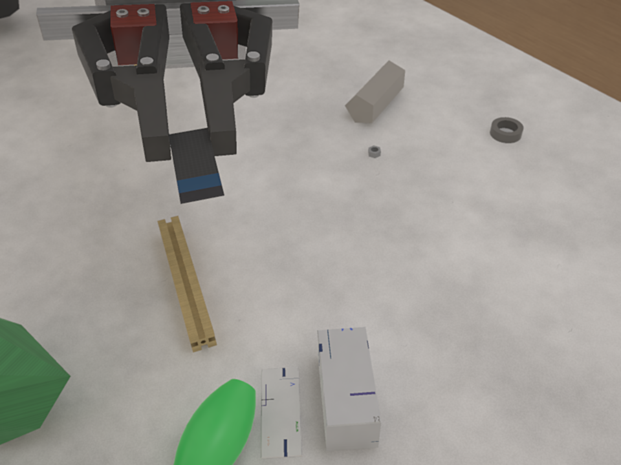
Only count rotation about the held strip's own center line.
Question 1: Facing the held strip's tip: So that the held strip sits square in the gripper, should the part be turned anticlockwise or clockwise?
clockwise
